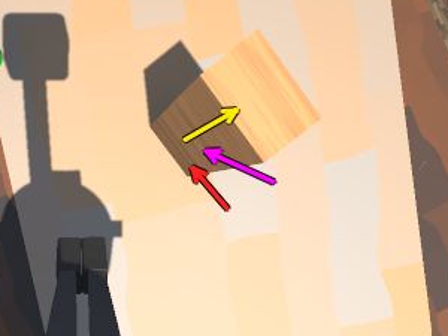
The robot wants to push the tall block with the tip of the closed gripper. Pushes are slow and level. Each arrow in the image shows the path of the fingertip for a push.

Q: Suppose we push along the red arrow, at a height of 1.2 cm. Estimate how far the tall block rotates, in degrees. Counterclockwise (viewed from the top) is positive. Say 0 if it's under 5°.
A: -17
